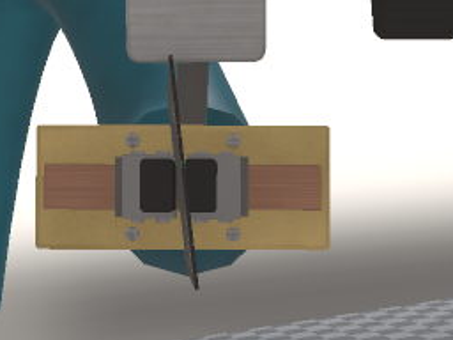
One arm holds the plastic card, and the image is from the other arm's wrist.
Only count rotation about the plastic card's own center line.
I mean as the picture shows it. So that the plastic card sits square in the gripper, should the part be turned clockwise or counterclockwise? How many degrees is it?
Clockwise, 6.7 deg
